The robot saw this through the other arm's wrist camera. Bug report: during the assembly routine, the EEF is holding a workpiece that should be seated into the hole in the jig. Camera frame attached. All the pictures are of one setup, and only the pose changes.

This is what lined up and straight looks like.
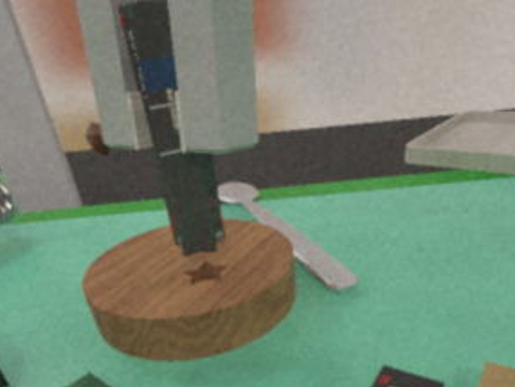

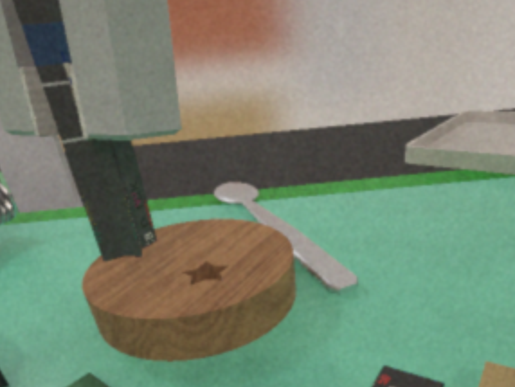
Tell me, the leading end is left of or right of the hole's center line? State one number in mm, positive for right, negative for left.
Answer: -24.0
